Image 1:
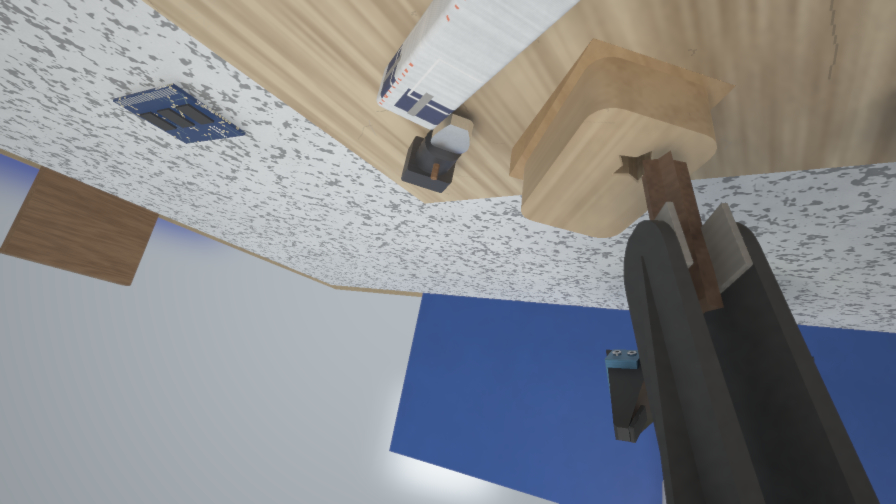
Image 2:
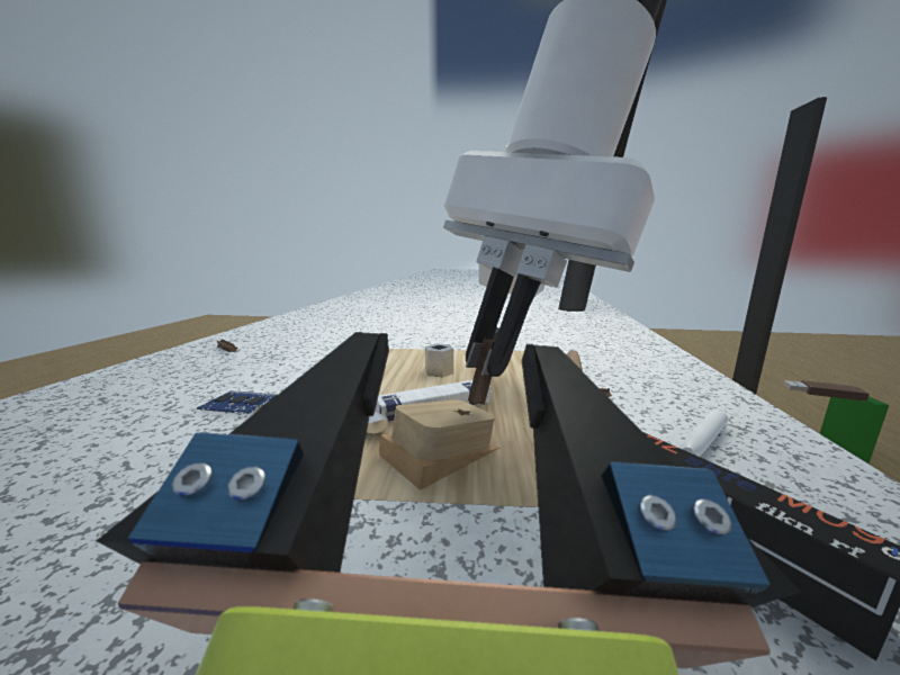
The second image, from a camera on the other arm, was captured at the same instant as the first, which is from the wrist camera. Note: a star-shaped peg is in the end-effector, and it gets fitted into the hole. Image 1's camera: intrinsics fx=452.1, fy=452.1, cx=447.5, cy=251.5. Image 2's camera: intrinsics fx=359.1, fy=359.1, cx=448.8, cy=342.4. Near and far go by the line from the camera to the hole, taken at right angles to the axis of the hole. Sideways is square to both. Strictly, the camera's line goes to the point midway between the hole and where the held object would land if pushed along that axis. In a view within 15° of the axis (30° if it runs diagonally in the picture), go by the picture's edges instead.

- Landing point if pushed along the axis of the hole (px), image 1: (659, 147)
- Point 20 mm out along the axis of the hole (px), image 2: (468, 381)

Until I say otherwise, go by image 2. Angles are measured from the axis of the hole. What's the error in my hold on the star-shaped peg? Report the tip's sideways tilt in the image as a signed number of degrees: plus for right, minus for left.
-5°

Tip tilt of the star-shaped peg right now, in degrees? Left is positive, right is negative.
+5°
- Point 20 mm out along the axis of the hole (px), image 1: (641, 226)
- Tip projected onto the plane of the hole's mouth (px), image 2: (474, 411)

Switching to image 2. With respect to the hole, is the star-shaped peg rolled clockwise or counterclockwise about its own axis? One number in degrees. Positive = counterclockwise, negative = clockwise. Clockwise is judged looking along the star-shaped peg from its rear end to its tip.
14
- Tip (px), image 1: (661, 166)

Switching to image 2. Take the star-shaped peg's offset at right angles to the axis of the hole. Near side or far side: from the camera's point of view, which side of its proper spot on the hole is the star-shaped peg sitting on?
Far side
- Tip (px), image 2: (475, 401)
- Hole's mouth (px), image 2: (463, 412)
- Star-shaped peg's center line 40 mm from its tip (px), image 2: (491, 341)

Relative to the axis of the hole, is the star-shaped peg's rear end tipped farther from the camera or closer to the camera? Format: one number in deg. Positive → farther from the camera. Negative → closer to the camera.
0
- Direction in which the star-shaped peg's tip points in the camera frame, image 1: [0.07, -0.86, 0.51]
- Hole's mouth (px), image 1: (637, 166)

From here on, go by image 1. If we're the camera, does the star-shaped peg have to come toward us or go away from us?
away from us

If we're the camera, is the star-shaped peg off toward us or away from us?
toward us

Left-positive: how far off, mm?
-6.0 mm

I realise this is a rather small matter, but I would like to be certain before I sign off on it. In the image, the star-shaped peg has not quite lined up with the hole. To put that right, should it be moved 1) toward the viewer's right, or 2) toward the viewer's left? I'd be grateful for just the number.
2
